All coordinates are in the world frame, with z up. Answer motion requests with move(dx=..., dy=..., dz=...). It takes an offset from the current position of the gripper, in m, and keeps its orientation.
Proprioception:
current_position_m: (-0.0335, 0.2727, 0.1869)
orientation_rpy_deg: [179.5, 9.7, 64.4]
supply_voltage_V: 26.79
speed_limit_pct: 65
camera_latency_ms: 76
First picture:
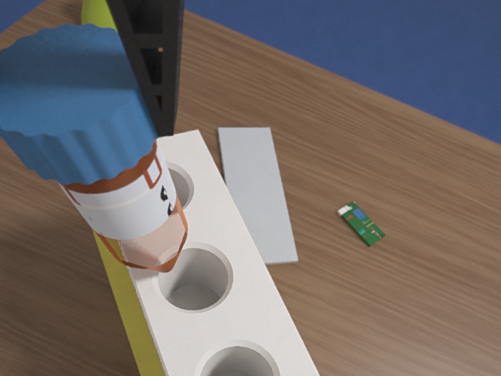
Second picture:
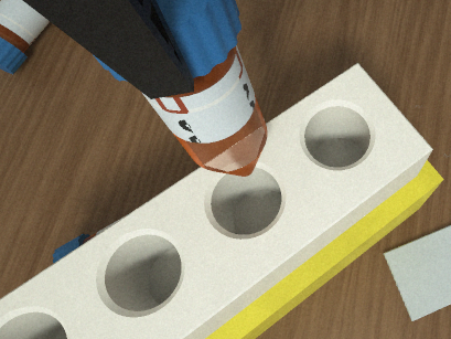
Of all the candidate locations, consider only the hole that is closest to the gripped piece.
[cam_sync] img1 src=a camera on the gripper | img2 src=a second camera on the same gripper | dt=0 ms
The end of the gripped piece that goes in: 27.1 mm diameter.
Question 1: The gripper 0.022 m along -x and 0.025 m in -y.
move(dx=-0.0220, dy=-0.0250, dz=0.0000)
